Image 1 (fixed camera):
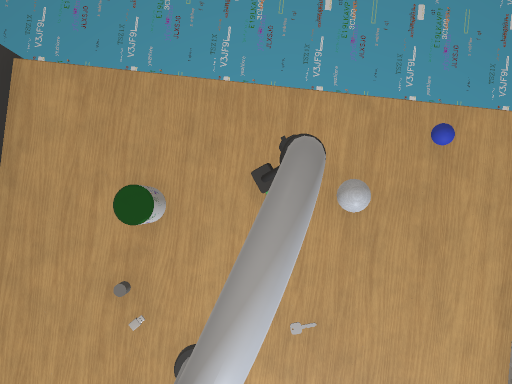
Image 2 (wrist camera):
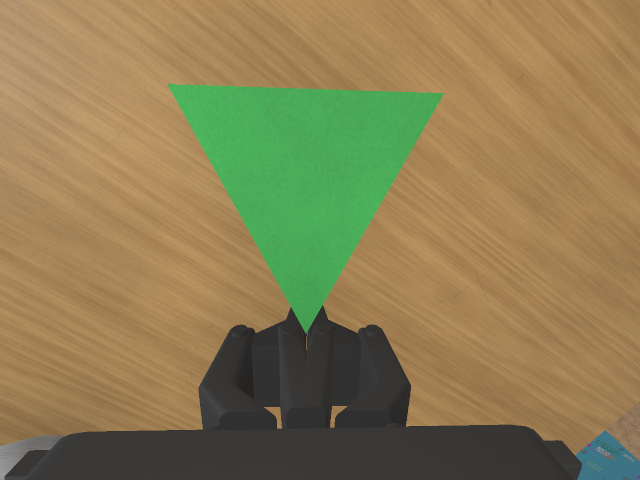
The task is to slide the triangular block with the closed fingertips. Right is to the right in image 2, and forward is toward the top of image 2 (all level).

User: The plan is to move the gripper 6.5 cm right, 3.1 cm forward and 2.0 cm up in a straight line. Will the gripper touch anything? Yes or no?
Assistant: Yes
